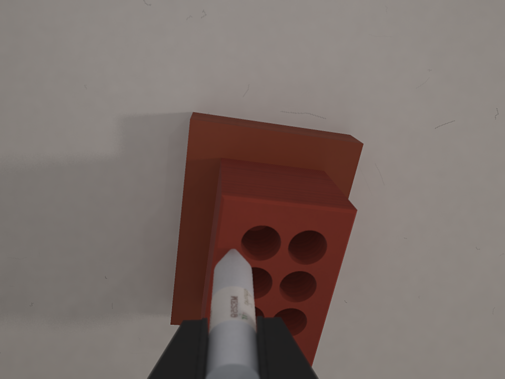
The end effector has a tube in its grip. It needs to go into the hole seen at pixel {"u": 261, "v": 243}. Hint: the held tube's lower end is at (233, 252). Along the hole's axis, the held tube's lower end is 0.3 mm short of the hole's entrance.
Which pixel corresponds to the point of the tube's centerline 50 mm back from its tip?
(232, 349)
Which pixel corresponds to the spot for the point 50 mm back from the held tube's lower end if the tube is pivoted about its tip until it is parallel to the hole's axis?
(238, 342)
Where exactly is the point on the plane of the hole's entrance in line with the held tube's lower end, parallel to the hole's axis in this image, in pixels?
(233, 252)
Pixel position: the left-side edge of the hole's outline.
(240, 246)
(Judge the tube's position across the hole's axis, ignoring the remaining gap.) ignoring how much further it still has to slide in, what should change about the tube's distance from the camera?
make it closer
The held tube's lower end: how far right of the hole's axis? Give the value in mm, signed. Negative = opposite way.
-12
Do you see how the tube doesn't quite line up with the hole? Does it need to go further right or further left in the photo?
It needs to go further right.
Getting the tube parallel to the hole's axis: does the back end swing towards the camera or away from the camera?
towards
